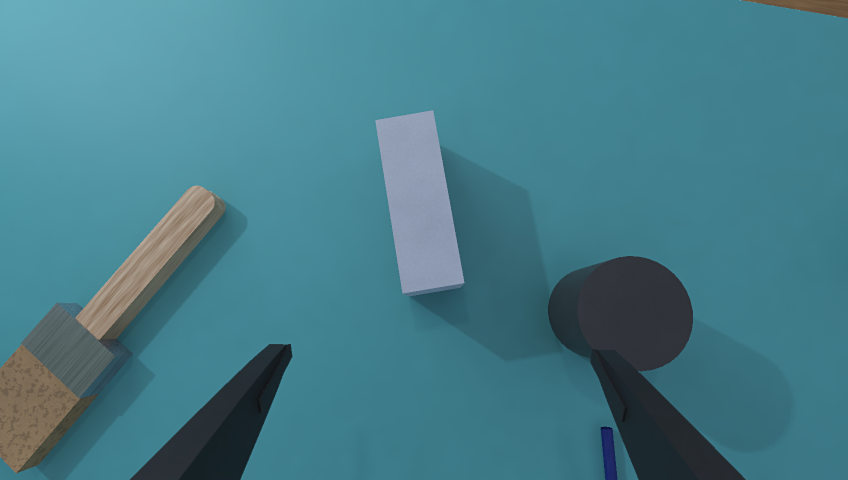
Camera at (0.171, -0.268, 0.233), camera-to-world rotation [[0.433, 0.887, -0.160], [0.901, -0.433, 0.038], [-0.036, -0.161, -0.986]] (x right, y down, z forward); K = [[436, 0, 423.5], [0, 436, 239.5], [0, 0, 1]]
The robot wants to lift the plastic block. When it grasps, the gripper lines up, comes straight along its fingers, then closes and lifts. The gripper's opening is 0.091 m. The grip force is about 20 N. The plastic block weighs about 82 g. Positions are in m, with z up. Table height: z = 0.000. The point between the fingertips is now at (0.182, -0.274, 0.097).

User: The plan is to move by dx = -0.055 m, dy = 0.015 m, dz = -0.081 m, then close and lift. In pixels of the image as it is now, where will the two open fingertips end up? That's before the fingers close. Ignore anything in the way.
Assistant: (330, 224) and (508, 225)

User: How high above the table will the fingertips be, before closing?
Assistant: 0.016 m

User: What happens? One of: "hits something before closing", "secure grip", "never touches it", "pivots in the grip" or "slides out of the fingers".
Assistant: secure grip

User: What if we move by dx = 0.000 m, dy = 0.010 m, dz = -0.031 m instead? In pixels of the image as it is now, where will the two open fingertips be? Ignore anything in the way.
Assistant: (342, 331) and (584, 335)

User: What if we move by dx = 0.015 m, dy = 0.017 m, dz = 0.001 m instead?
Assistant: (361, 369) and (668, 375)

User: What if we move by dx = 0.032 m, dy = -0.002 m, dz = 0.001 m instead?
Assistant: (327, 455) and (642, 463)

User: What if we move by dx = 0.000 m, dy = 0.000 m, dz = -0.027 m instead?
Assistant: (316, 343) and (565, 348)

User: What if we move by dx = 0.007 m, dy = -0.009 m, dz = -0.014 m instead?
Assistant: (289, 376) and (561, 382)

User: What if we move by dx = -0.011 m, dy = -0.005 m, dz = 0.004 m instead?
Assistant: (259, 323) and (562, 328)

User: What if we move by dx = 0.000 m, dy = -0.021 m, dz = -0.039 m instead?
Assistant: (277, 364) and (508, 369)
